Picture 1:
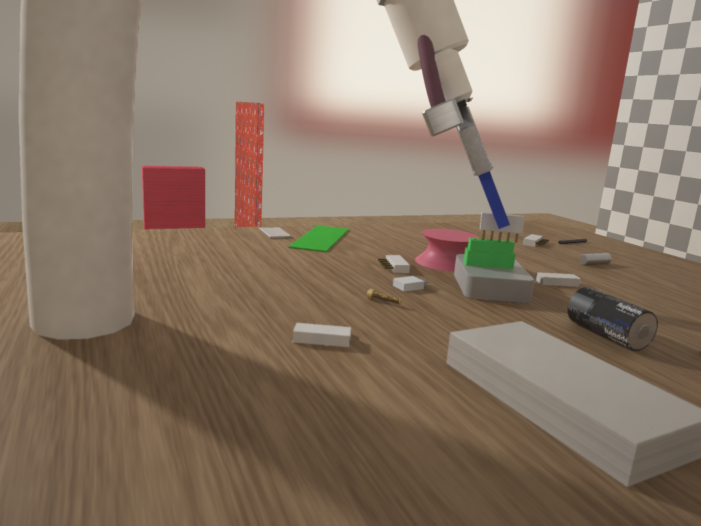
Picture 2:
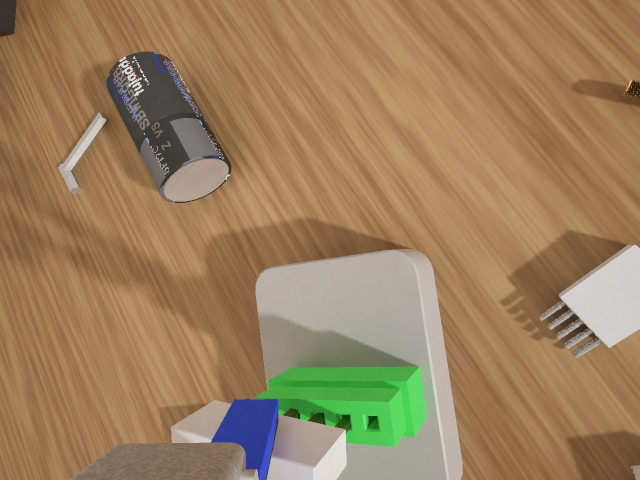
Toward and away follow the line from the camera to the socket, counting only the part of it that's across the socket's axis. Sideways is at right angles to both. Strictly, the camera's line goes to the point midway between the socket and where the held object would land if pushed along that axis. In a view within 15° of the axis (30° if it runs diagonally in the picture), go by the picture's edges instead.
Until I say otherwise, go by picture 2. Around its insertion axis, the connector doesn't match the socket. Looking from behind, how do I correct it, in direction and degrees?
Counter-clockwise by 8.6°
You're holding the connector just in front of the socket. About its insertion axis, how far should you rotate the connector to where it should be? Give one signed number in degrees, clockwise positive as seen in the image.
-8.6°
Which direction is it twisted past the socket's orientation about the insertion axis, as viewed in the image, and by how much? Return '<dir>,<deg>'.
clockwise,8.6
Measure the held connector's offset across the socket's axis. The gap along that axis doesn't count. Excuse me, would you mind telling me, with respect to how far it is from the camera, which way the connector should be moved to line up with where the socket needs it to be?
Nearer the camera
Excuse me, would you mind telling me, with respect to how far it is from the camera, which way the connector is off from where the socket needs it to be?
Too far from the camera
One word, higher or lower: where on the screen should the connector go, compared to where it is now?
lower
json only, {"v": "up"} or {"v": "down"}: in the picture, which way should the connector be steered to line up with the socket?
{"v": "down"}
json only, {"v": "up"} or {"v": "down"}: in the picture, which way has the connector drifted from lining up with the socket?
{"v": "up"}
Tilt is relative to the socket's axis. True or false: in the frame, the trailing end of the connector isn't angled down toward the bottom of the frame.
False
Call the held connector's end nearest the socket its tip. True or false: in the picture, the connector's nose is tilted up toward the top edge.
True
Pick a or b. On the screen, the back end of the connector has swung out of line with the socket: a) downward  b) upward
a
